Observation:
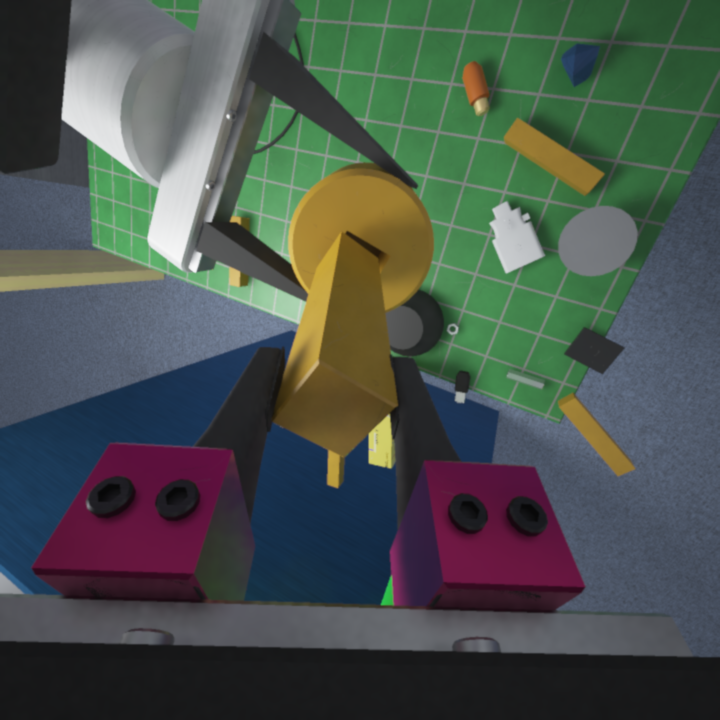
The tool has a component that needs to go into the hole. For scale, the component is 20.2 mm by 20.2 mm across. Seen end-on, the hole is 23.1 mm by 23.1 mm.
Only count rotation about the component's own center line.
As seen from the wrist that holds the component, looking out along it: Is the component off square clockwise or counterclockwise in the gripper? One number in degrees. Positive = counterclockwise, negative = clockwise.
-31
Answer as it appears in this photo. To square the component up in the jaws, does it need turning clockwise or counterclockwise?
counterclockwise
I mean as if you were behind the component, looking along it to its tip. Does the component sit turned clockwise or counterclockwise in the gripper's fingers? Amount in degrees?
clockwise, 31°
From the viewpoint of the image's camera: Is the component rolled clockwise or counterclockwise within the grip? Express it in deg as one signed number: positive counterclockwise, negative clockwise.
-31
